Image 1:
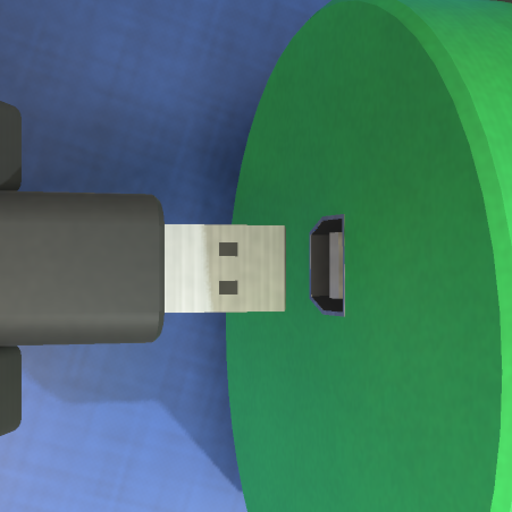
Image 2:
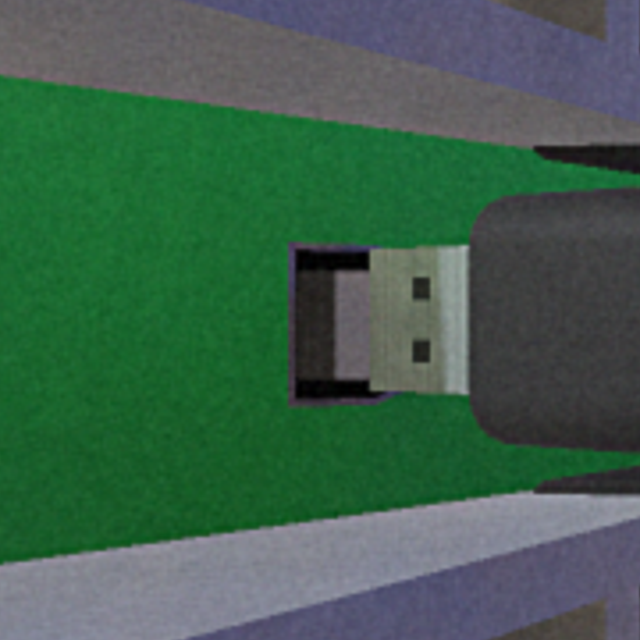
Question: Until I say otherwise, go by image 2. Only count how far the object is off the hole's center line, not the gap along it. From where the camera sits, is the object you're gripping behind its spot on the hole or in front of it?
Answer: Behind
